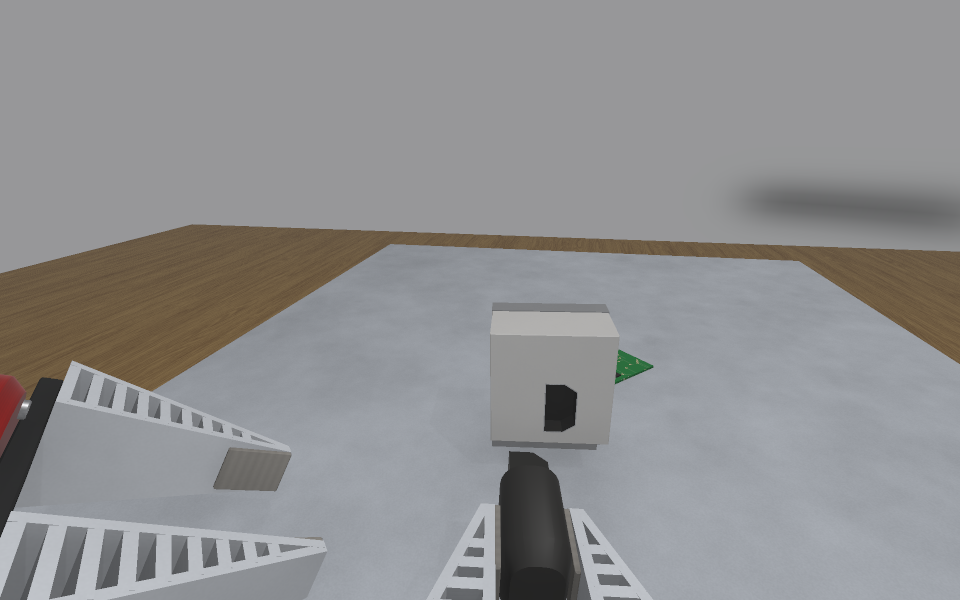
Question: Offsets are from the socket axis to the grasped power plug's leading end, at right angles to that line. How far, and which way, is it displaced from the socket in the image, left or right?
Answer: 15.6 mm left
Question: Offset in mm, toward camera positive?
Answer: 7.5 mm
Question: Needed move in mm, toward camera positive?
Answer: -7.5 mm
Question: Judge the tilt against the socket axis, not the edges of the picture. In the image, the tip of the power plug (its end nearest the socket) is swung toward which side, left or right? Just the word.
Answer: left
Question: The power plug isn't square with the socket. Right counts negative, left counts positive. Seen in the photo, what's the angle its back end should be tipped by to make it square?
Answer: 2°
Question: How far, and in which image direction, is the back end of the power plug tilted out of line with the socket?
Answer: 2° to the right
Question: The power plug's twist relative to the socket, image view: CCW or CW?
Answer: CW
